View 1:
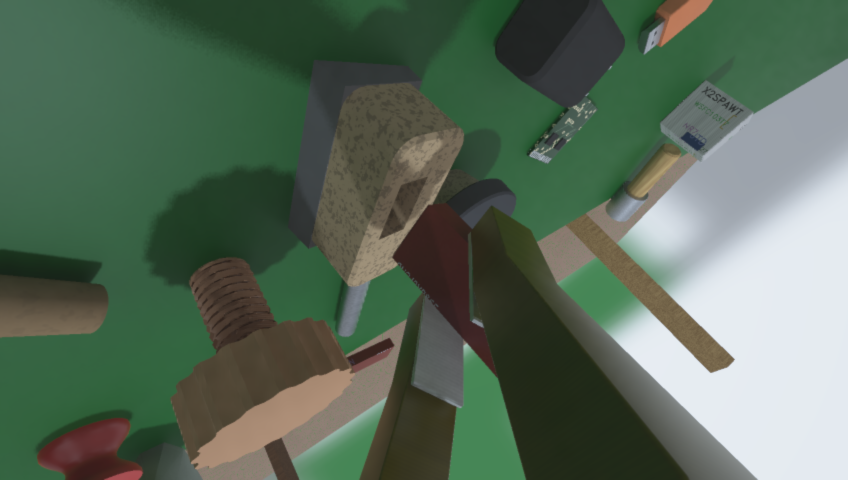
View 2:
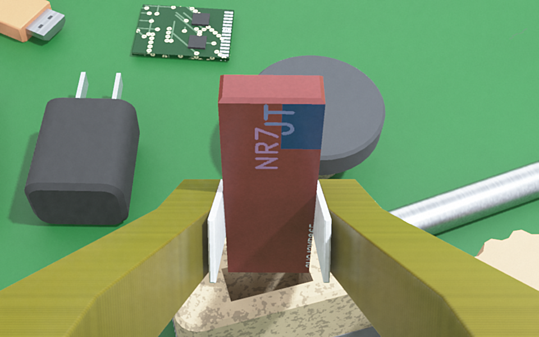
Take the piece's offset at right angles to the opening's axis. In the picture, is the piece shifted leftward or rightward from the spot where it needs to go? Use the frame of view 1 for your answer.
It's shifted leftward.

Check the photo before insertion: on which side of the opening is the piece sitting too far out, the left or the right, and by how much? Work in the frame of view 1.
The left, 0.8 mm

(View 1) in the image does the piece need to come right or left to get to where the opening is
right

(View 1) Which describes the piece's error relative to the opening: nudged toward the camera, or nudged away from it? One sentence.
It's nudged toward the camera.

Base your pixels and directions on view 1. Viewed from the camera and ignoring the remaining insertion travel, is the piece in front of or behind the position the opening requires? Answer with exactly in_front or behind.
in_front

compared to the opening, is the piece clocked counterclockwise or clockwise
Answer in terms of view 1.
clockwise

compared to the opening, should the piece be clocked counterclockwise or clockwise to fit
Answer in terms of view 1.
counterclockwise
